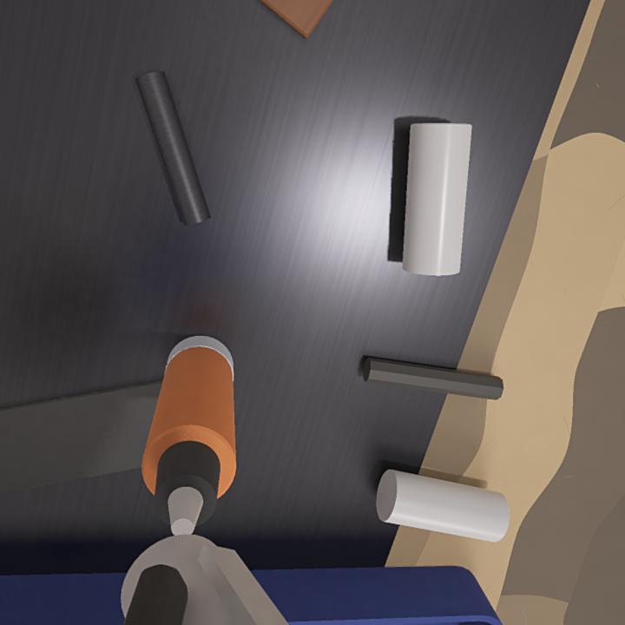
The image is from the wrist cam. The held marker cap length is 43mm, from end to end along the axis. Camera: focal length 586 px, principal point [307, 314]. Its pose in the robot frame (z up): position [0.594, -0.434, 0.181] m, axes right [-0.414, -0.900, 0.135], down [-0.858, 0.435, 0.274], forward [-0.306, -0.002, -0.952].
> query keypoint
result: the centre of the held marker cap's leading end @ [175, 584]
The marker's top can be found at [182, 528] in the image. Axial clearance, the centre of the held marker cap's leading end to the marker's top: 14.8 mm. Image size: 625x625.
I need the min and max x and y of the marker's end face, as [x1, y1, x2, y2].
[171, 518, 193, 537]
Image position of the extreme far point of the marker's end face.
[181, 537]
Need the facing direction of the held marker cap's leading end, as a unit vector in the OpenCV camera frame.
[-0.45, -0.12, 0.88]
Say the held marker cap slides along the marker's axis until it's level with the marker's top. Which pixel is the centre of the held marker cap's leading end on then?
[181, 528]
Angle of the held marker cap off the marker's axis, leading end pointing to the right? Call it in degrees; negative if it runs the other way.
-18
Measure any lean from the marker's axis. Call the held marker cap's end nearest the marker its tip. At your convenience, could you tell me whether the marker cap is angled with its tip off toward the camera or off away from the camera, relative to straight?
Away
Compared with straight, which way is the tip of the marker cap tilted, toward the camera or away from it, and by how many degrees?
Away from the camera, 11°
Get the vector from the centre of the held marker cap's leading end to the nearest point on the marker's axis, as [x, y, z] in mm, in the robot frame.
[0.0, -0.2, 0.0]
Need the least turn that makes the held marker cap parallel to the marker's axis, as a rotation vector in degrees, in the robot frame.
[-21, 1, 0]
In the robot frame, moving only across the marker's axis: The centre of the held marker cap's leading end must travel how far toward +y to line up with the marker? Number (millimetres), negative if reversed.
-0.2
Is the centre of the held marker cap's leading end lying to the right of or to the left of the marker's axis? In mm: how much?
Left, 0.2 mm
